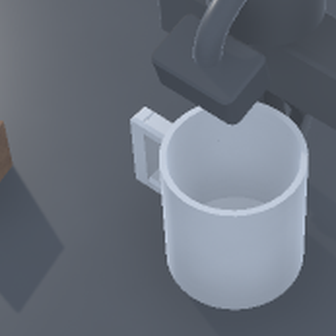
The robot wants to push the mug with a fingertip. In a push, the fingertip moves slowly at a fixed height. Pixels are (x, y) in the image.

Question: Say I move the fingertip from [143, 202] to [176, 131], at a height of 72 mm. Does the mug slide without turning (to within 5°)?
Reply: No.
